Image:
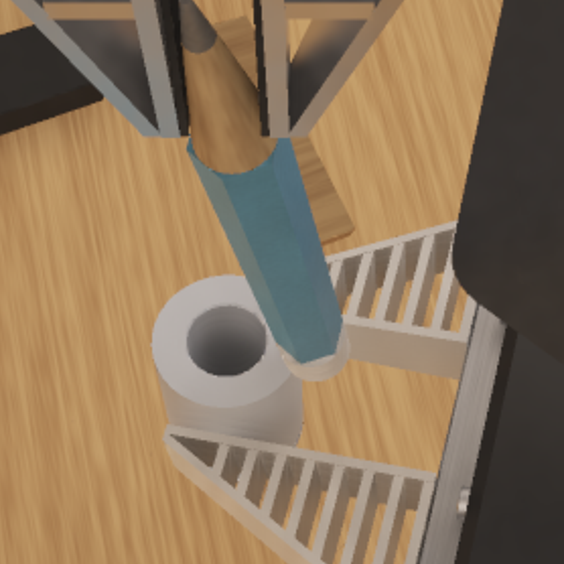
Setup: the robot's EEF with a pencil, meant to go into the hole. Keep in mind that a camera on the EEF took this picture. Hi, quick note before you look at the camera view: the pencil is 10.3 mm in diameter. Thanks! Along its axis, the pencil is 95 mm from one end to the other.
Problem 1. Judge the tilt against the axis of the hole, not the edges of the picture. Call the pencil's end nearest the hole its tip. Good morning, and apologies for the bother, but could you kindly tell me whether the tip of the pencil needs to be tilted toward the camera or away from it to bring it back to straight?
Toward
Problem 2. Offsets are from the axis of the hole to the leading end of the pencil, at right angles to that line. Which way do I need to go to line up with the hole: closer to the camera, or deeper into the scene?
Deeper into the scene.
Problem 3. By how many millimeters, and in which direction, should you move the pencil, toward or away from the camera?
6.0 mm away from the camera
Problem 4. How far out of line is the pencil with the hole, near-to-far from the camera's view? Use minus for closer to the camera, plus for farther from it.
-6.0 mm
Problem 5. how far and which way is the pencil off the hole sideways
13.8 mm right
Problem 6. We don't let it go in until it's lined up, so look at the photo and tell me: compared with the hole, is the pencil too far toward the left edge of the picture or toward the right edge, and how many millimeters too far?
Toward the right edge, 13.8 mm
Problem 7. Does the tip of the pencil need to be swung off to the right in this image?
No.
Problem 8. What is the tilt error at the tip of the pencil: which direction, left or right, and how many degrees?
Right, 7°
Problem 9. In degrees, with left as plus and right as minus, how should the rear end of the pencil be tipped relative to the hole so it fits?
-7°
